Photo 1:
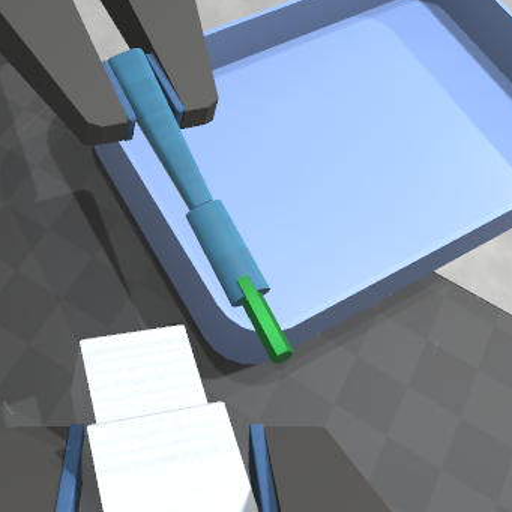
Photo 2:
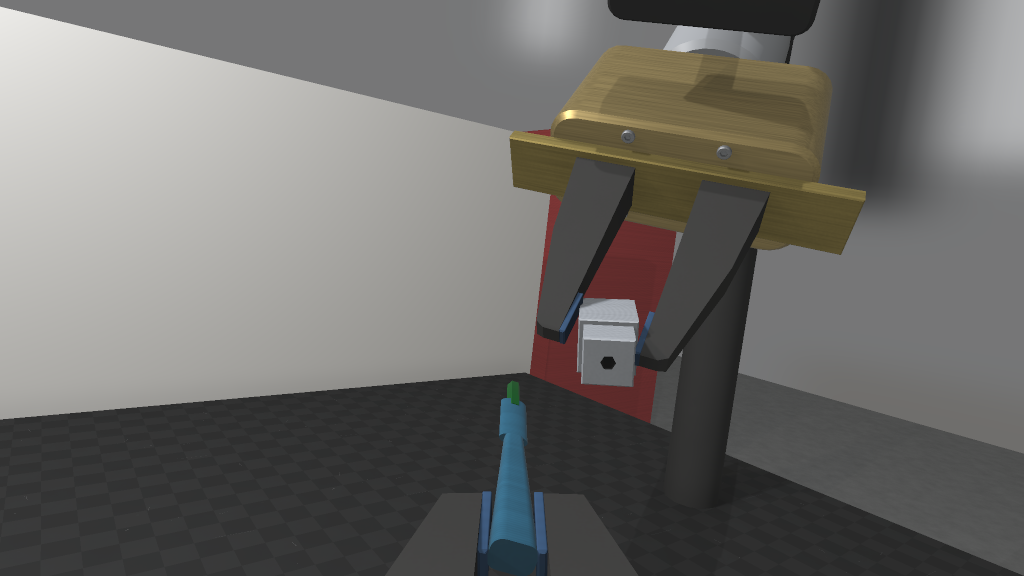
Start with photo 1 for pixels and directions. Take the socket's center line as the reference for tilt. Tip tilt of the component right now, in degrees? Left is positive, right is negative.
-7.4°
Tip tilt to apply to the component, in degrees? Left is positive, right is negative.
+7.4°
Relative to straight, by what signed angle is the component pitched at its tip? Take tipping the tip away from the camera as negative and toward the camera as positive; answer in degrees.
-2.1°
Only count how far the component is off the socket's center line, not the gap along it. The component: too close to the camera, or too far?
Too far
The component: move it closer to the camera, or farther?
Closer
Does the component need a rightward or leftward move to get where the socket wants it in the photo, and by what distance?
Leftward, 21.1 mm
